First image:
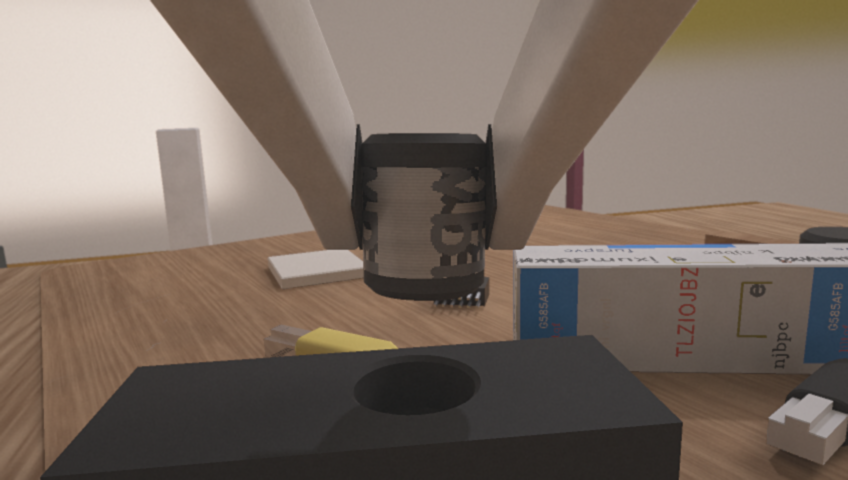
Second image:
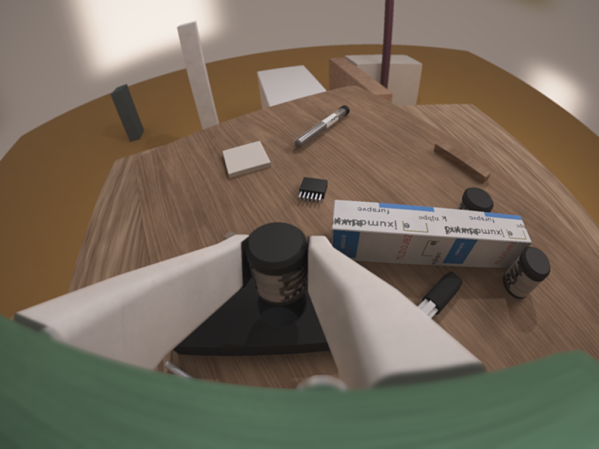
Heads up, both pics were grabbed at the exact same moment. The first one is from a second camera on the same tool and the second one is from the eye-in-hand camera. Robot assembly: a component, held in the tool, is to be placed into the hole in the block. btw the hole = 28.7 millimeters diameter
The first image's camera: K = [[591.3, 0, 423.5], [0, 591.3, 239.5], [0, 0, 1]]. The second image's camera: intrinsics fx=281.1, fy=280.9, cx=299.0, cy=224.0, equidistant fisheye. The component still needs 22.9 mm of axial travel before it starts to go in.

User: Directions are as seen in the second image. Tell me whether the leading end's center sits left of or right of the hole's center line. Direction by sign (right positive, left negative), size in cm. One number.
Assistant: 0.28
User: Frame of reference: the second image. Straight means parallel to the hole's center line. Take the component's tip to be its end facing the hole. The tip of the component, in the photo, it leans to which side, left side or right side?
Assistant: left
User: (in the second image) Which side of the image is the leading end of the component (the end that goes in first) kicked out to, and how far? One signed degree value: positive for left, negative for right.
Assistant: 3°
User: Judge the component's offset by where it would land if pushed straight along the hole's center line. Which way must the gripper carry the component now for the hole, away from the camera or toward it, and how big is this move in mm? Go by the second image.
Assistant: Away from the camera, 1.1 mm.
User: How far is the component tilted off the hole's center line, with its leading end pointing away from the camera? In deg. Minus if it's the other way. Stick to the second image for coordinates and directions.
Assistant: -3
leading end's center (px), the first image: (423, 288)
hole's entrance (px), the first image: (414, 381)
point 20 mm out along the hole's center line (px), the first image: (411, 300)
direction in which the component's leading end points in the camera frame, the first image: [0.00, 0.99, 0.14]
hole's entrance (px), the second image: (280, 302)
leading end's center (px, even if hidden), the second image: (281, 284)
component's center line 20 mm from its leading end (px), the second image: (278, 261)
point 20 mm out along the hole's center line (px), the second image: (276, 286)
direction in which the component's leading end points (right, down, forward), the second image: [0.02, 0.71, 0.70]
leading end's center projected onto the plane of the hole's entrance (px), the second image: (285, 303)
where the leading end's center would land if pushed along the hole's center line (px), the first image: (427, 381)
